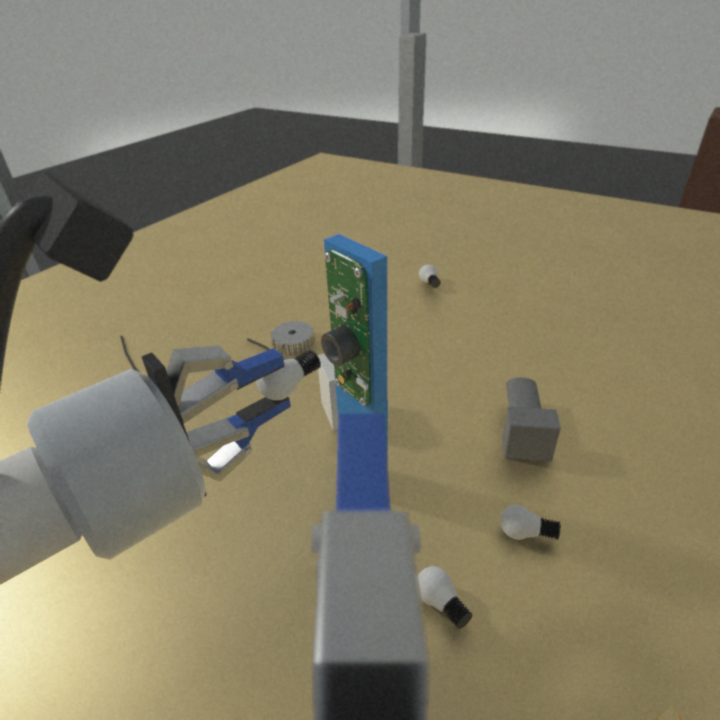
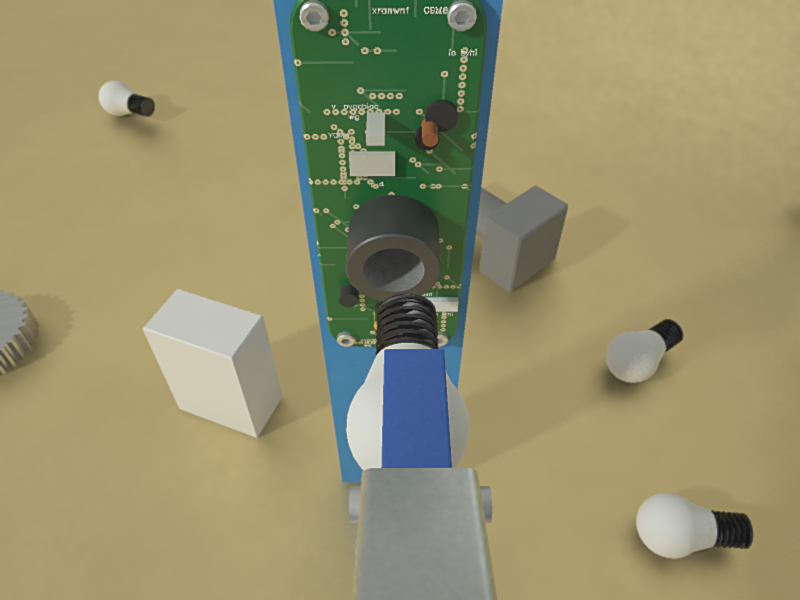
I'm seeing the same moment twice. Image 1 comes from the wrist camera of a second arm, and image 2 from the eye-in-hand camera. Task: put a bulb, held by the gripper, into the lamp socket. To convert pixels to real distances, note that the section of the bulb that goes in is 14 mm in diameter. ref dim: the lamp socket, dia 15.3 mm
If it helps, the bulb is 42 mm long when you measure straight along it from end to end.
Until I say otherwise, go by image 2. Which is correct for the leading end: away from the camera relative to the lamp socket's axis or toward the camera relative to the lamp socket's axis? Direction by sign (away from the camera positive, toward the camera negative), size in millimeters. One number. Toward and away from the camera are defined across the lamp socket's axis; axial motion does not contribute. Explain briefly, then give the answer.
Image 2: leading end at [406, 311], lamp socket at [393, 270]
Image 1: leading end at [315, 358], lamp socket at [331, 350]
Let g be the gap along the axis, d the offset away from image 2's camera, and s the offset to the right in image 2
s ≈ 3.1 mm
In image 2 it looks 9.2 mm out along the axis: 0.71 g + 0.71 d - 0.01 s = 9.2
In image 1 it looks 0.3 mm across the axis (down is positive): 0.75 d + 0.66 s = 0.3
Solving: g = 15.3 mm, d = -2.3 mm
=> -2.3
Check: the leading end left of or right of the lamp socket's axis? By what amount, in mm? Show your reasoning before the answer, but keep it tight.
Leading end at [406, 311], lamp socket at [393, 270]
Gap along the axis ≈ 15.4 mm
Pushed straight in, it lands at [406, 264]
Its miss has a component of 12.7 px right
Scale that way ≈ 4.05 px/mm
Offset = 12.7 / 4.05 = 3.1 mm
=> right, 3.1 mm
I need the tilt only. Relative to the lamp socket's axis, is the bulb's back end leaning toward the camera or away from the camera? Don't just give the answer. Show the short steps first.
If it were straight, the bulb would be seen about 49° from end-on
It's seen about 51° from end-on
Its back end leans 51 - 49 = 2° away from the camera, so its leading end points toward the camera
=> away
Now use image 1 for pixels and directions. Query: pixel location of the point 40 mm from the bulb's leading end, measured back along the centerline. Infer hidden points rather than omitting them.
[261, 388]
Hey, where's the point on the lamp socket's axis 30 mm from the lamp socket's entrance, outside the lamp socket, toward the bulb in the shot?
[293, 369]
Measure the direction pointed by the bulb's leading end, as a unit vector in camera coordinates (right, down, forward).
[0.77, -0.44, 0.46]
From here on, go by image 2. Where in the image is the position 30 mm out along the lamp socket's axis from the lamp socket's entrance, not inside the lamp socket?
[393, 369]
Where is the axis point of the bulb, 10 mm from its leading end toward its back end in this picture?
[407, 346]
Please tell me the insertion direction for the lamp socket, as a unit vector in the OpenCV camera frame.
[0.00, -0.74, 0.67]
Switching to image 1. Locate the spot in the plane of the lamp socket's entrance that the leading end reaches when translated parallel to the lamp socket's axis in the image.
[334, 349]
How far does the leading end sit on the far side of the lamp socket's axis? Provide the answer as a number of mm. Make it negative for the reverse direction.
-3.9
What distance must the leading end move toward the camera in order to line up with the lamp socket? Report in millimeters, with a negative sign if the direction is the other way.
-3.9
